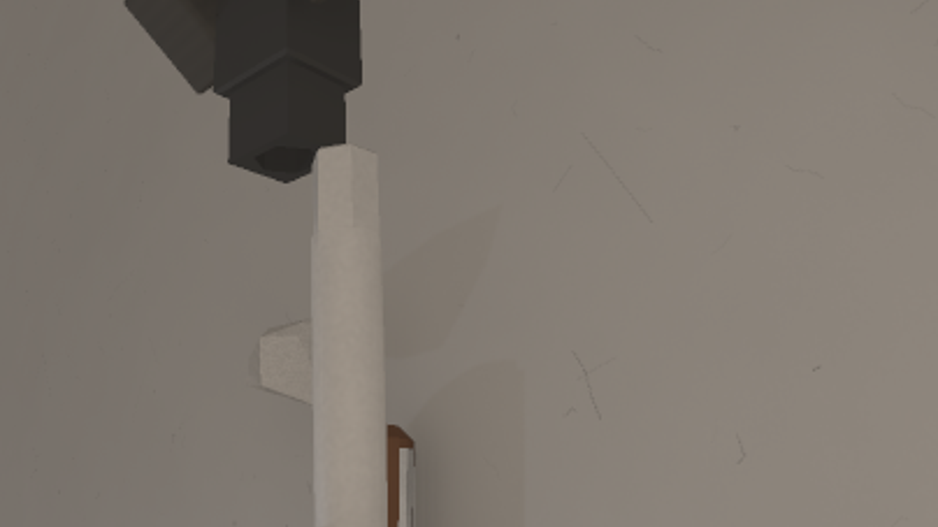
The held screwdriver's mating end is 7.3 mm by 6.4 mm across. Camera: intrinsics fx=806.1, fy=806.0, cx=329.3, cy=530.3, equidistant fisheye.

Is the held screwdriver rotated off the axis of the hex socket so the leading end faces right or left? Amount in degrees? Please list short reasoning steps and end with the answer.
Leading end at (344, 155)
30 mm back along its center line: (349, 427)
If it were straight, that would be at (349, 427)
The difference has a component of 0.0 px left
At about 9.94 px/mm, that's 0.0 / 9.94 = 0.0 mm
Its rear end leans asin(0.0 / 30) = 0° that way
Answer: 0°
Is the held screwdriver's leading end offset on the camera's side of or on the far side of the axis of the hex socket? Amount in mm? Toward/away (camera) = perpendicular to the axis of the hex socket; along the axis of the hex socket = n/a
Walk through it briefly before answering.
Leading end at (344, 155), hex socket at (286, 160)
Gap along the axis ≈ 3.0 mm
Pushed straight in, it lands at (343, 132)
Its miss has a component of 27.2 px towards the camera
Scale that way ≈ 3.89 px/mm
Offset = 27.2 / 3.89 = 7.0 mm
Answer: camera's side, 7.0 mm
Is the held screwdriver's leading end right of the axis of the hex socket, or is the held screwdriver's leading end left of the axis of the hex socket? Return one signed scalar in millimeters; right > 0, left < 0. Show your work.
Leading end at (344, 155), hex socket at (286, 160)
Gap along the axis ≈ 3.0 mm
Pushed straight in, it lands at (343, 132)
Its miss has a component of 56.8 px right
Scale that way ≈ 8.87 px/mm
Offset = 56.8 / 8.87 = 6.4 mm
Answer: 6.4
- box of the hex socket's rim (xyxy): [255, 146, 318, 172]
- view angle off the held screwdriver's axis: 64°
